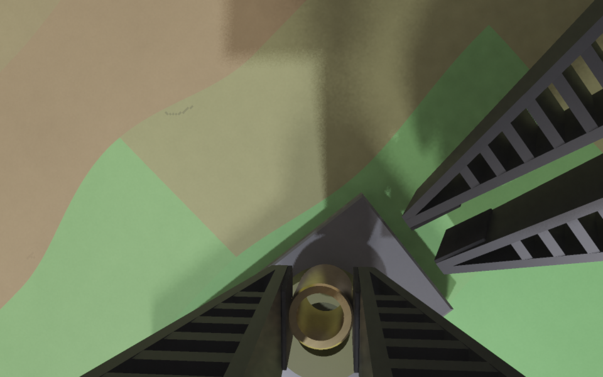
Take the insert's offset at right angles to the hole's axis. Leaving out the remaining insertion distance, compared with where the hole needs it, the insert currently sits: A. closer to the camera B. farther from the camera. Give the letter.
A
